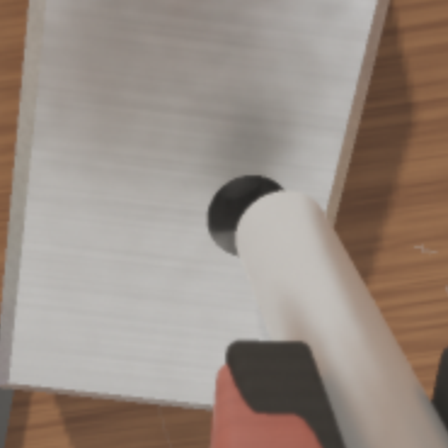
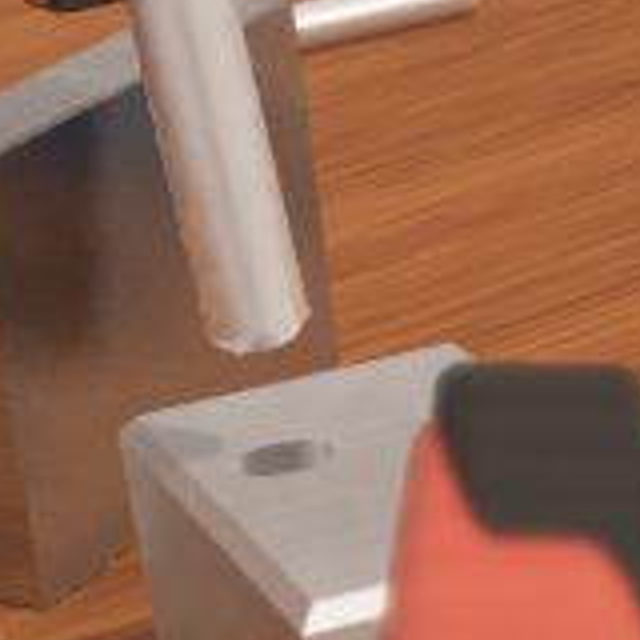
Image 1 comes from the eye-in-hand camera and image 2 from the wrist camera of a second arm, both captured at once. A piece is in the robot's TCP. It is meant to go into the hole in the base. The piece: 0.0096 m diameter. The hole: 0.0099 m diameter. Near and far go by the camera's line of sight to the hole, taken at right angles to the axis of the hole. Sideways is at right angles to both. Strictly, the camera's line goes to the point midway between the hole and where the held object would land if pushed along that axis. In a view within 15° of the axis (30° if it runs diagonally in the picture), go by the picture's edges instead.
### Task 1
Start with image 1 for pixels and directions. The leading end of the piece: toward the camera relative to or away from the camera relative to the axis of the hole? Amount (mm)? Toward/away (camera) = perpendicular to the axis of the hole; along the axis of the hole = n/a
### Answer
Toward, 2.8 mm
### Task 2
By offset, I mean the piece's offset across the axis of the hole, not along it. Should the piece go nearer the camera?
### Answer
No
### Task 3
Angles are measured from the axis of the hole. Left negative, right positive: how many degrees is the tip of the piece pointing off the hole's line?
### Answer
-2°
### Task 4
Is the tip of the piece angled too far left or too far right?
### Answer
Too far left
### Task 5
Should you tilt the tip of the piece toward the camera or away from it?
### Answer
away
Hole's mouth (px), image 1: (249, 216)
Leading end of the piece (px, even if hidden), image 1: (278, 228)
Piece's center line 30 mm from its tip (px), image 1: (349, 378)
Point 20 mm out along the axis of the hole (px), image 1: (273, 290)
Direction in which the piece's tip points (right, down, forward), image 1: [-0.08, -0.57, 0.82]
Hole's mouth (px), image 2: (282, 458)
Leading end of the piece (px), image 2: (262, 341)
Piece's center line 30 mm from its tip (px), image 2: (183, 17)
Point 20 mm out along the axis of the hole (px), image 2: (247, 252)
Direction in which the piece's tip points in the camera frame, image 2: [0.23, 0.91, 0.34]
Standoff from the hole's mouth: 12.4 mm
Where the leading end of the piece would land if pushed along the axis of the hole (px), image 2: (284, 469)
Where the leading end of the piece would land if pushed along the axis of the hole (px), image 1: (263, 186)
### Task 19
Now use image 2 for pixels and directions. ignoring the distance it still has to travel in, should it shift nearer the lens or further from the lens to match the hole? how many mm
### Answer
further from the lens, 3.8 mm
